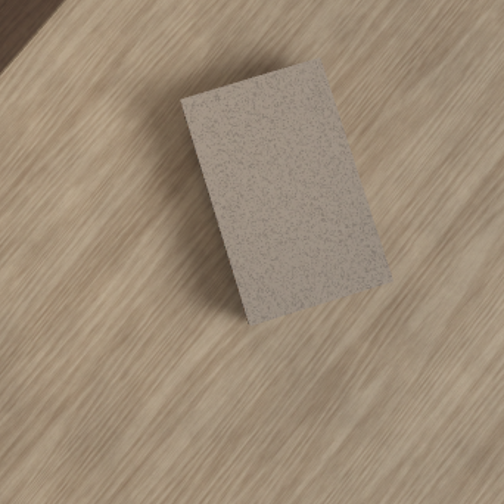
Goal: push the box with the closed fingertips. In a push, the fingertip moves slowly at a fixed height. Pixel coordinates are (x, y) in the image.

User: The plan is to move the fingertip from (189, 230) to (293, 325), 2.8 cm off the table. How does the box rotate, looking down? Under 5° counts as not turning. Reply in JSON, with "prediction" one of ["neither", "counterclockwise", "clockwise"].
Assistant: {"prediction": "counterclockwise"}
